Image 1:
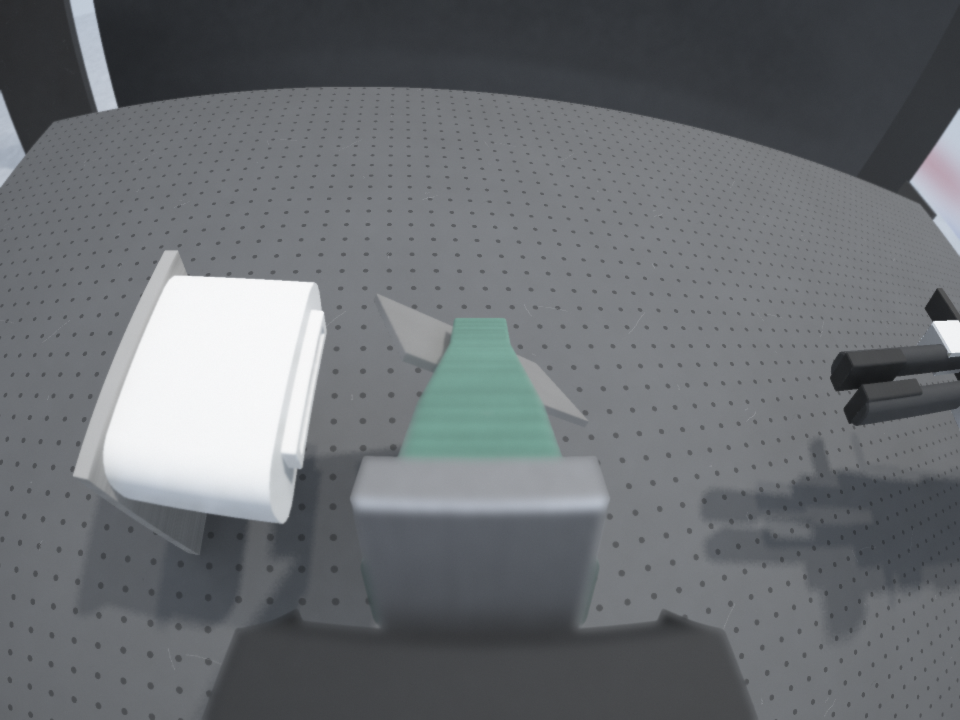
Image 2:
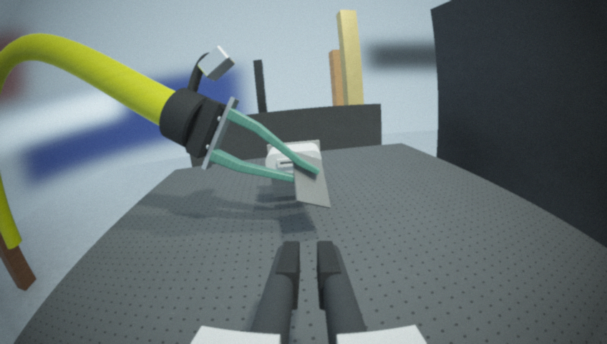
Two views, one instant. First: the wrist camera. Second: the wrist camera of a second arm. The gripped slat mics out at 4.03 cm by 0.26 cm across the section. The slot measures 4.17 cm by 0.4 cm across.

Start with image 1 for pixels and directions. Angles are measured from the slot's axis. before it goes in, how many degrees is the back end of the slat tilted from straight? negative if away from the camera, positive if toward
-27°
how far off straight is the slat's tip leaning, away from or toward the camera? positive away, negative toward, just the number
-27°
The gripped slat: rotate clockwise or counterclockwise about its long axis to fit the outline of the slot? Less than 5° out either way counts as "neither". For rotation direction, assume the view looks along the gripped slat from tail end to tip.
Counterclockwise
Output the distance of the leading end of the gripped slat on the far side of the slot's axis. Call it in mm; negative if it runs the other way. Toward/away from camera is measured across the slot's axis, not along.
-2.3
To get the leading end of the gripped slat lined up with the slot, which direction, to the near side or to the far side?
Far side
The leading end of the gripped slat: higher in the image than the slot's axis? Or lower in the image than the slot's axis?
Higher
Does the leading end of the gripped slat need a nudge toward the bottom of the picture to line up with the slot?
Yes
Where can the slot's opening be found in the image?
[312, 386]
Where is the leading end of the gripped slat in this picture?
[387, 323]
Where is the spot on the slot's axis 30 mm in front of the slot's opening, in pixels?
[411, 393]
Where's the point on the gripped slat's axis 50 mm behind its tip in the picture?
[514, 374]
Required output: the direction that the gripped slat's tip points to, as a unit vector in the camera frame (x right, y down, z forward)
[-0.77, -0.32, -0.55]
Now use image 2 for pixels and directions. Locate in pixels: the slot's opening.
[295, 162]
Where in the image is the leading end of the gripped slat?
[306, 155]
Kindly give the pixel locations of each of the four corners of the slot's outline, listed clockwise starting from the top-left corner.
[279, 162], [310, 159], [311, 162], [280, 165]
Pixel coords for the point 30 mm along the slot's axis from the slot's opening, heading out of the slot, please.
[295, 169]
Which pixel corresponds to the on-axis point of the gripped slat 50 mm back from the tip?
[311, 187]
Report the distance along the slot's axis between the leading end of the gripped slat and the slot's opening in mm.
21.3 mm
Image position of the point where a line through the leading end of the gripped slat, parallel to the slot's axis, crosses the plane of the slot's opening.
[306, 151]
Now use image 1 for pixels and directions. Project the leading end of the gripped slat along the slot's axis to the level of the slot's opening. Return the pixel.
[315, 317]
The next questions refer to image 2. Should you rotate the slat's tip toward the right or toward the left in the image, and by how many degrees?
Toward the right, 5°
